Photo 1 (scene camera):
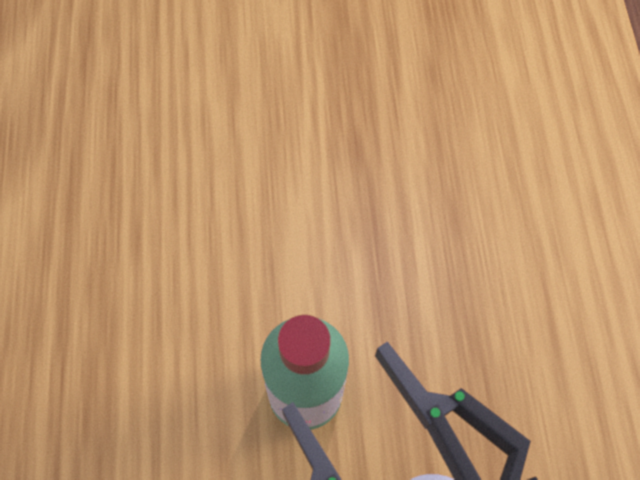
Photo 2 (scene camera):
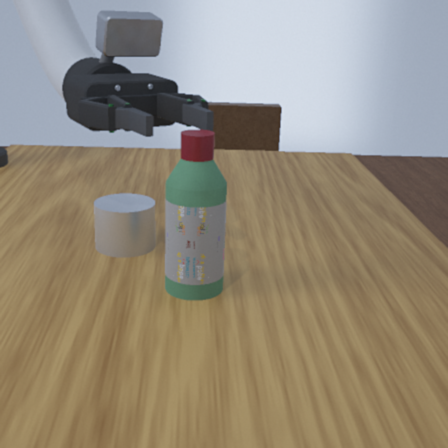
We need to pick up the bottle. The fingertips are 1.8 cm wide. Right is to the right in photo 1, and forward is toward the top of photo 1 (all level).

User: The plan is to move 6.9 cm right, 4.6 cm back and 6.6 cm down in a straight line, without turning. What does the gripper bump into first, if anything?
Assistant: Nothing
